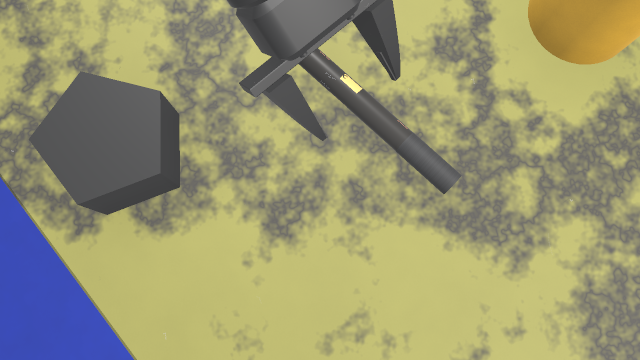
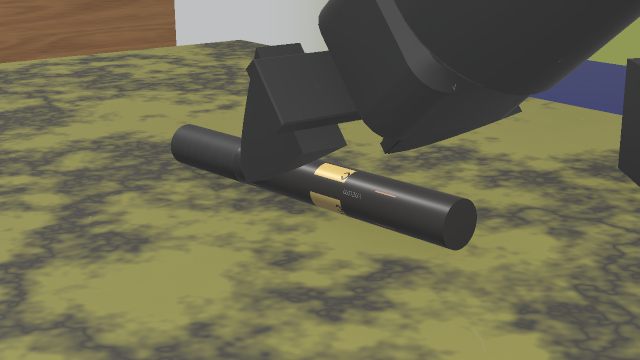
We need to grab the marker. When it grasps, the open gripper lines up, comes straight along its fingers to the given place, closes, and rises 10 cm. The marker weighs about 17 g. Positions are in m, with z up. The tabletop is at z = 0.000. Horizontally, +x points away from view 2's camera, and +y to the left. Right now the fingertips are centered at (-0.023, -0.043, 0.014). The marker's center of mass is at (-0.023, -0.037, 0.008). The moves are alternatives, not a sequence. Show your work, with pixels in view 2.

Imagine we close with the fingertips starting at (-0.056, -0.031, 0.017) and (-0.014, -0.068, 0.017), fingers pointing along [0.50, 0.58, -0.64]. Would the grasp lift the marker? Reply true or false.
Open fingertips: (283, 179) and (391, 146)
Their height above the table: 0.017 m
Way in: clear.
The fingers overlap it by 0.001 m from their tips.
They meet a corner or a slope.
That's too steep for friction to hold.
Answer: false

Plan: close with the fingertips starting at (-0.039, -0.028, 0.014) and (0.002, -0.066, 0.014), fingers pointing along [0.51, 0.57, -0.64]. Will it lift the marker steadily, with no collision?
Open fingertips: (276, 173) and (381, 142)
Their height above the table: 0.014 m
Way in: clear.
The fingers overlap it by 0.005 m from their tips.
They meet a corner or a slope.
That's too steep for friction to hold.
Answer: No.

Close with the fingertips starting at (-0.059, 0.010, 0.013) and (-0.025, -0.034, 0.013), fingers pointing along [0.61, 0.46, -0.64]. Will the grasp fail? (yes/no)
Open fingertips: (150, 194) and (296, 165)
Their height above the table: 0.013 m
Way in: a finger hits the marker at (317, 160).
Answer: yes

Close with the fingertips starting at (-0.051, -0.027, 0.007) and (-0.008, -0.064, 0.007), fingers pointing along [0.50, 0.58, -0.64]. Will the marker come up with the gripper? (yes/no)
Open fingertips: (271, 204) and (377, 168)
Their height above the table: 0.007 m
Way in: clear.
The fingers overlap it by 0.016 m from their tips.
Width at the pads: 0.016 m
Once gripped, the pads press on it about 5° from head-on.
Weight: about 17 g
Center of mass: (302, 178)
The pads can hold that.
Answer: yes

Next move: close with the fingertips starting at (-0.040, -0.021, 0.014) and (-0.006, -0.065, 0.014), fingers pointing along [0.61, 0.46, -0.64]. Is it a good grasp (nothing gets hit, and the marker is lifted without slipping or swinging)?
Open fingertips: (253, 174) and (382, 148)
Their height above the table: 0.014 m
Way in: clear.
The fingers overlap it by 0.005 m from their tips.
They meet a corner or a slope.
That's too steep for friction to hold.
Answer: No.

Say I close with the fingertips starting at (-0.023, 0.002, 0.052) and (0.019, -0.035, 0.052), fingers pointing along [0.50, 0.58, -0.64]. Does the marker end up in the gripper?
Open fingertips: (187, 54) and (298, 37)
Their height above the table: 0.052 m
Way in: clear.
Between the pads: nothing. They close 0.045 m to the side of it.
Answer: No

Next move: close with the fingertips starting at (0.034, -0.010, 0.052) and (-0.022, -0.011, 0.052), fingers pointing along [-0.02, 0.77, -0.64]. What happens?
Open fingertips: (236, 32) and (225, 52)
Their height above the table: 0.052 m
Way in: clear.
Between the pads: nothing. They close 0.048 m to the side of it.
Answer: The fingers miss it, and close on air.
